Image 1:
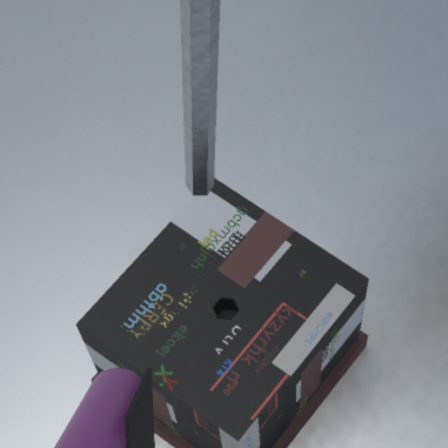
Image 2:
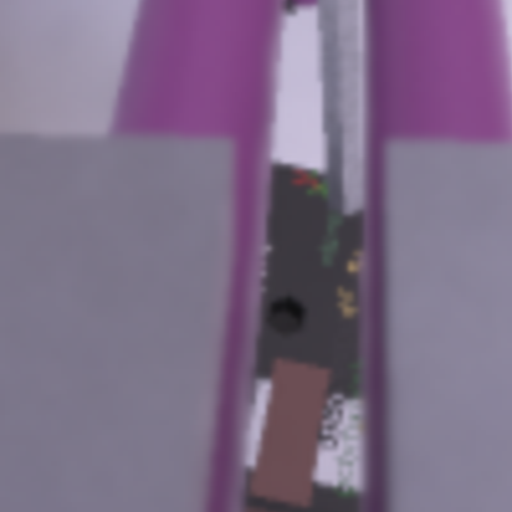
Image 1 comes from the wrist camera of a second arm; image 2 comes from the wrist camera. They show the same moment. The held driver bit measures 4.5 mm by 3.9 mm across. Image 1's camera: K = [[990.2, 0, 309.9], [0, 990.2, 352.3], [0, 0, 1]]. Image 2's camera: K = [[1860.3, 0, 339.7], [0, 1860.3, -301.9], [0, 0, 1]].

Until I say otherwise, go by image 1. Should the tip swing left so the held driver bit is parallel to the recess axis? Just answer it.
No

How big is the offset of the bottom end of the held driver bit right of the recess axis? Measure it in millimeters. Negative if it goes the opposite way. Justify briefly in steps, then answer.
Tip at (199, 185), recess at (225, 308)
Gap along the axis ≈ 40.3 mm
Pushed straight in, it lands at (215, 298)
Its miss has a component of 8.5 px left
Scale that way ≈ 5.16 px/mm
Offset = 8.5 / 5.16 = 1.6 mm
So: -1.6

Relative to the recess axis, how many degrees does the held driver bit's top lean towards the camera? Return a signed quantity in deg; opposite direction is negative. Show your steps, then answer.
Tip at (199, 185)
30 mm back along its center line: (200, 85)
If it were straight, that would be at (181, 58)
The difference has a component of 27.2 px closer to the camera
At about 6.25 px/mm, that's 27.2 / 6.25 = 4.4 mm
Its top leans asin(4.4 / 30) = 8° that way, so its tip points farther from the camera
So: 8

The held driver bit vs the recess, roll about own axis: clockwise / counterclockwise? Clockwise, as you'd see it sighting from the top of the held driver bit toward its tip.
Counterclockwise

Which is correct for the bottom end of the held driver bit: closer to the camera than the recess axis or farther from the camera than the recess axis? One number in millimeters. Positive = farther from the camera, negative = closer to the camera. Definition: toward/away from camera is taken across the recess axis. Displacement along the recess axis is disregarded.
2.3
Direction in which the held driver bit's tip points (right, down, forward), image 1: [-0.11, 0.27, 0.96]
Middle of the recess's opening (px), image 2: (287, 315)
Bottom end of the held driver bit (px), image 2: (345, 198)
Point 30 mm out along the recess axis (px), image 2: (311, 224)
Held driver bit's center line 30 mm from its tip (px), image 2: (340, 53)
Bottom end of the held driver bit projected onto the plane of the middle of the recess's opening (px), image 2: (307, 323)

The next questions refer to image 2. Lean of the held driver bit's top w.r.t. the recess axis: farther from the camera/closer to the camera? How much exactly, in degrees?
Farther, 3°

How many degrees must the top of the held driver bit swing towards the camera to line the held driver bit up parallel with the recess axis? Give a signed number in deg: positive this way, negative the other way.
3
